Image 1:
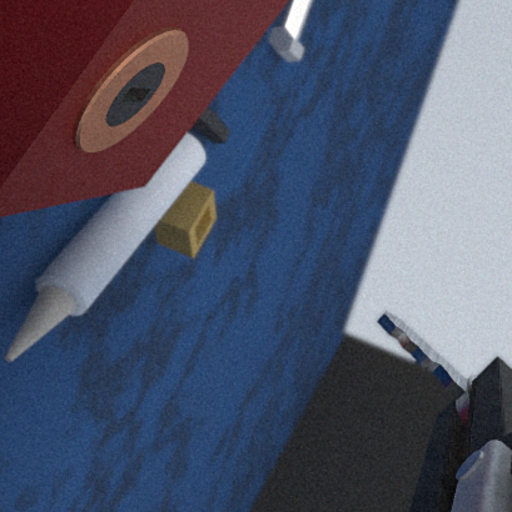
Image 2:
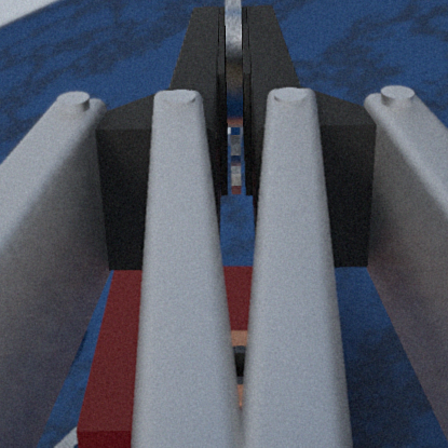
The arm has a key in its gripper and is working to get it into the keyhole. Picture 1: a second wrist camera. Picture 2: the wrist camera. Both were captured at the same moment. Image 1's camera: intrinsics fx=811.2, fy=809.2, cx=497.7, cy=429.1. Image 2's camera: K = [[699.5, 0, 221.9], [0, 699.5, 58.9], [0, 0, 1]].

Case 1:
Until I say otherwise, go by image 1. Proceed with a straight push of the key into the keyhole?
Yes. It's lined up and straight, so slide it straight in.
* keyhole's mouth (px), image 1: [135, 94]
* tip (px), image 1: [381, 315]
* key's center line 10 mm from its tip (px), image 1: [423, 354]
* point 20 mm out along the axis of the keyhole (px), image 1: [236, 185]
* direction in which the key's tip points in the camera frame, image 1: [-0.72, -0.65, -0.25]
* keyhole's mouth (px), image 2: [239, 364]
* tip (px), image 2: [236, 191]
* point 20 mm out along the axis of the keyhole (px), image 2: [238, 302]
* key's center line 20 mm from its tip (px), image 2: [235, 114]
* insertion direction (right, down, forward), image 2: [0.02, 0.93, 0.37]
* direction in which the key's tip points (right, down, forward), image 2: [0.02, 0.93, 0.37]
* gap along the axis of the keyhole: 52 mm
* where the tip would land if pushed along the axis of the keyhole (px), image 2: [239, 364]
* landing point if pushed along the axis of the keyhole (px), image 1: [136, 94]
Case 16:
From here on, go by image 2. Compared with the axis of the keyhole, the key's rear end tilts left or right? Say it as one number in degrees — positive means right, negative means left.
0.0
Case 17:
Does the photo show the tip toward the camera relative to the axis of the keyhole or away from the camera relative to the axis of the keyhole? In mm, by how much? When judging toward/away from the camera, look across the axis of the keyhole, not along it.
0 mm
